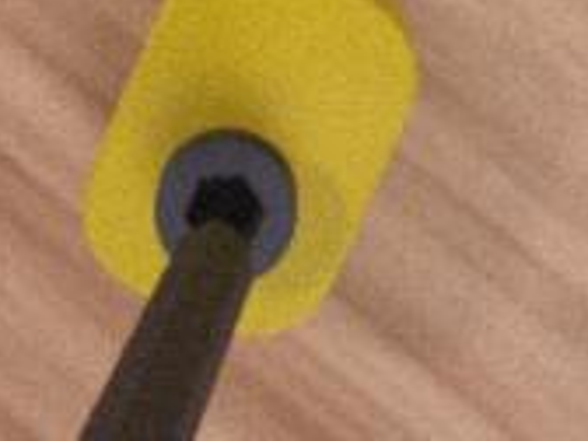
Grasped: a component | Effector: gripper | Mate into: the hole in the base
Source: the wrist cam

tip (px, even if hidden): (217, 258)
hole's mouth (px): (225, 213)
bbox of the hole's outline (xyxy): [185, 175, 265, 251]
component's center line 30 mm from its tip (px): (148, 414)
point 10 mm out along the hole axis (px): (218, 253)
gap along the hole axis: 11 mm
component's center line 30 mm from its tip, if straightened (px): (192, 420)
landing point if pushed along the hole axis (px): (224, 213)
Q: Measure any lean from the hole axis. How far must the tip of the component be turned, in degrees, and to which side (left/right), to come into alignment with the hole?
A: 7.2 degrees, left
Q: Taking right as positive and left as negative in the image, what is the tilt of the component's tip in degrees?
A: 7.2°
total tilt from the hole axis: 7.2°
